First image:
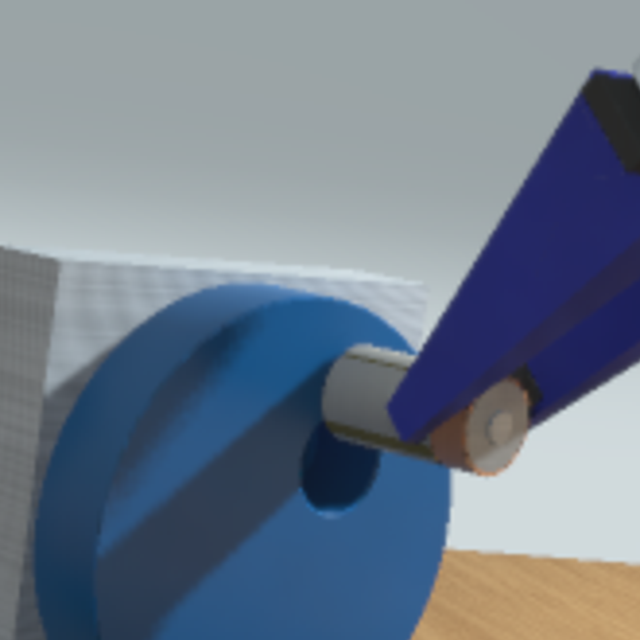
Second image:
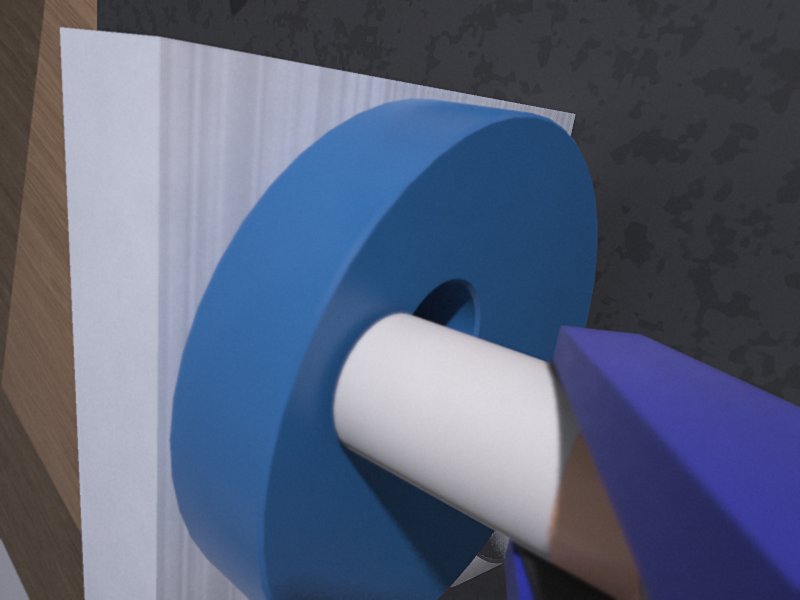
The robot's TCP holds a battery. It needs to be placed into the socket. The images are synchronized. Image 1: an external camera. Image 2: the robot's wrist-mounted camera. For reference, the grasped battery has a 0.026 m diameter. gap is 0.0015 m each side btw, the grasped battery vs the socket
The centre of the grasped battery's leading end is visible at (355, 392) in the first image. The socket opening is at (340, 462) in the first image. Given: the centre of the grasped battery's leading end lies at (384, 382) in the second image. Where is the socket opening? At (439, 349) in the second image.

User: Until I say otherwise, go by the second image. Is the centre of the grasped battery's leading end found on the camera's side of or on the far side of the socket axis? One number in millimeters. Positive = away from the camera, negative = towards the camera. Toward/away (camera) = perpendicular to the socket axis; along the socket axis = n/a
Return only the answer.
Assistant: -17

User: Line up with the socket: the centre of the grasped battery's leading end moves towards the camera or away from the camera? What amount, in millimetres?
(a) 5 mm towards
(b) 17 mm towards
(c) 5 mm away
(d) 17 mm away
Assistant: d
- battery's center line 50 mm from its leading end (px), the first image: (497, 427)
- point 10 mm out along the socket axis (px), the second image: (480, 367)
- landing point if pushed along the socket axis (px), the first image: (350, 391)
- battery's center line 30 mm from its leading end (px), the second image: (535, 450)
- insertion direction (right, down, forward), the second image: [-0.77, -0.31, 0.57]
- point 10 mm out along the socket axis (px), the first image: (366, 469)
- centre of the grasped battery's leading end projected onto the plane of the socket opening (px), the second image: (376, 378)

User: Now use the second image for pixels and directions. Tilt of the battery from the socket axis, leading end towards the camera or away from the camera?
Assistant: away

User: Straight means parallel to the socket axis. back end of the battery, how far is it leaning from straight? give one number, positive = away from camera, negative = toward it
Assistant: -2°

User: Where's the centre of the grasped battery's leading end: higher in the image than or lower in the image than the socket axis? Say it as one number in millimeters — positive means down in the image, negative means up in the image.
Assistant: 10

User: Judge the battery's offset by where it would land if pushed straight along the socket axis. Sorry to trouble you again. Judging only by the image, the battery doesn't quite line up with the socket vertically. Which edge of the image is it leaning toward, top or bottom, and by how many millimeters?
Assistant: Bottom, 10 mm

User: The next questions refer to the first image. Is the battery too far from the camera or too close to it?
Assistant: Too close to the camera, by 4 mm.

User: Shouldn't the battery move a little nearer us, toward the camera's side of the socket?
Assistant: No

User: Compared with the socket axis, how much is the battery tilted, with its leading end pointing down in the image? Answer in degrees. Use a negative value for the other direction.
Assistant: 1

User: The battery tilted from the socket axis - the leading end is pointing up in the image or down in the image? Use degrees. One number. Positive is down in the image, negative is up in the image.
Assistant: 1
